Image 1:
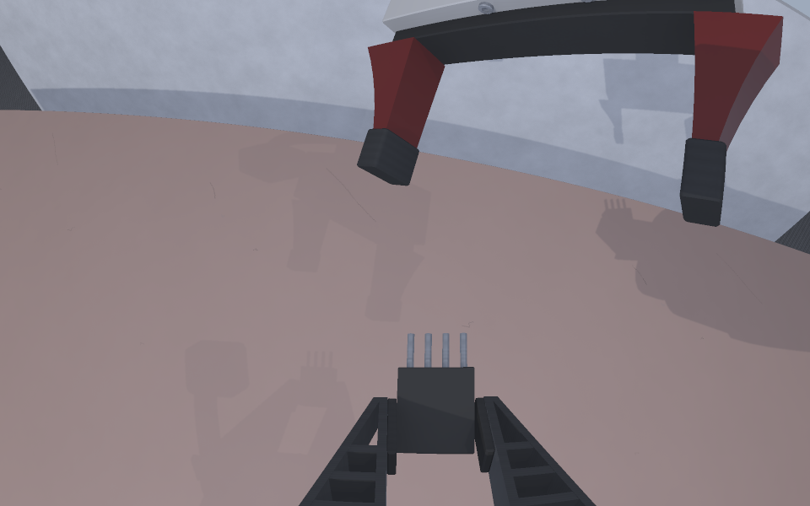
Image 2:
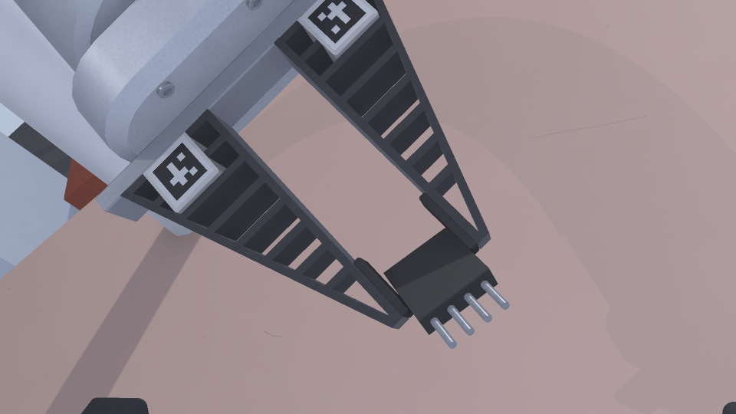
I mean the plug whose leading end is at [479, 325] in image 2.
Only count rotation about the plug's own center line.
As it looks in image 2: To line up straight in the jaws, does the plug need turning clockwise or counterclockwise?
counterclockwise

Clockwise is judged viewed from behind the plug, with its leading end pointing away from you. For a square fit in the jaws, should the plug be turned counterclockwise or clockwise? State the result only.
clockwise

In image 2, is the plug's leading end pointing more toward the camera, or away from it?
toward

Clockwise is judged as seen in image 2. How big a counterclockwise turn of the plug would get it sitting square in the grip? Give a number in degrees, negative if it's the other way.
9

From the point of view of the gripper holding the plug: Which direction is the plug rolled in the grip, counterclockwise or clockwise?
counterclockwise
